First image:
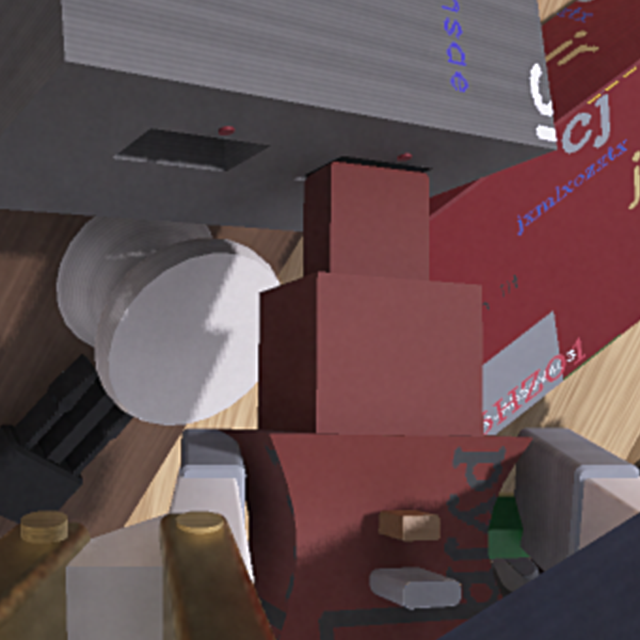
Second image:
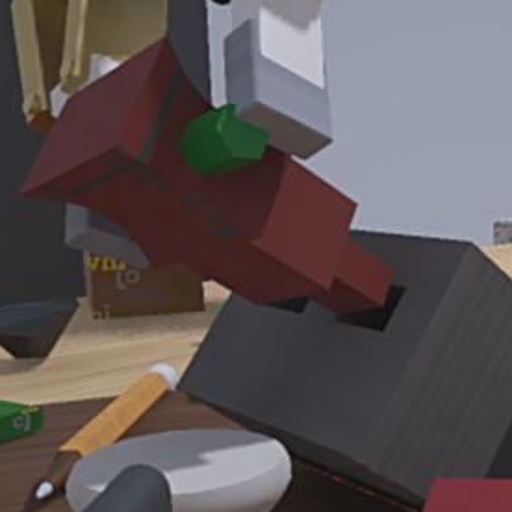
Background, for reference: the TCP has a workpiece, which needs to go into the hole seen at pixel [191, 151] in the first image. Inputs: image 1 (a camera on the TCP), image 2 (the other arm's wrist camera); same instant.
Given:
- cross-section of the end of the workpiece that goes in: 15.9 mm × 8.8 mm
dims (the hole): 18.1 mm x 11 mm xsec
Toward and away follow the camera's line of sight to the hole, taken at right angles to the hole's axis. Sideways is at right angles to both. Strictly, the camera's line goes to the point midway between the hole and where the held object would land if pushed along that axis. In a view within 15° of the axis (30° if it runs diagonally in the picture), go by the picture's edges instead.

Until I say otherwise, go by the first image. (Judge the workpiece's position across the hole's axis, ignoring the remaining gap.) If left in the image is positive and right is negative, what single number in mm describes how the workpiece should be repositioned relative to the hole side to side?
+23.7 mm
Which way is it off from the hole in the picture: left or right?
Right
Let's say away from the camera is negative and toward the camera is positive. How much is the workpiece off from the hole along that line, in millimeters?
-16.5 mm
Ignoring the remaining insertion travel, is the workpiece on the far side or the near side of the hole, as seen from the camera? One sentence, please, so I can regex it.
It is on the far side.
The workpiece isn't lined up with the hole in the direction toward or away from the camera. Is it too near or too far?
Too far
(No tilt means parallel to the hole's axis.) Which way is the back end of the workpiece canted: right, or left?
It's canted left.
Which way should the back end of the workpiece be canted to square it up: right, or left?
It should be canted right.
